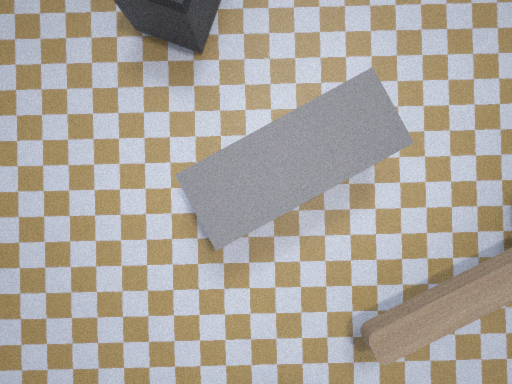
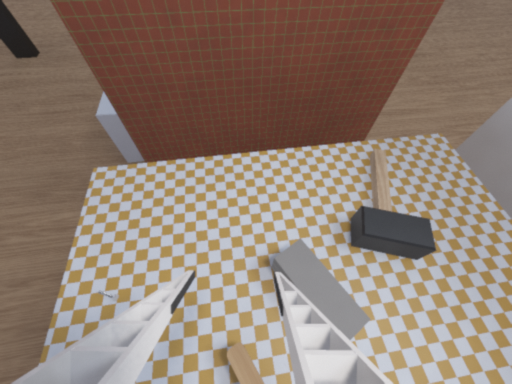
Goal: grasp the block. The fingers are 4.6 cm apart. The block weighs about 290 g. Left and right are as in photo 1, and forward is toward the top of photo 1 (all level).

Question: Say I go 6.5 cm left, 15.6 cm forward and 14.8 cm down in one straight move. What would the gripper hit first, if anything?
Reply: Nothing
